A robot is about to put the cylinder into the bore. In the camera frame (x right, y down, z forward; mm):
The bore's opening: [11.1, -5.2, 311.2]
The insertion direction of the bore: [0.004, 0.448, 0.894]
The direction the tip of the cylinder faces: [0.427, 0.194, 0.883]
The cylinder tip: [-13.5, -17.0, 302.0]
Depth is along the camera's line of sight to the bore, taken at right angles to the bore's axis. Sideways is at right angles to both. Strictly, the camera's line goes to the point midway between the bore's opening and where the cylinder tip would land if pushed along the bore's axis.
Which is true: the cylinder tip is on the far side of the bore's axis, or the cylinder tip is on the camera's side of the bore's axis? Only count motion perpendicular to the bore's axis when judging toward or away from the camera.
Far side
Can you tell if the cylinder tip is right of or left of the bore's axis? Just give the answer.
Left
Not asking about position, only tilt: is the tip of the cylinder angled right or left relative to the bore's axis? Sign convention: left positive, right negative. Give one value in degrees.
-25.3
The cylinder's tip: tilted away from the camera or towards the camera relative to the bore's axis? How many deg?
Away, 13.7 deg
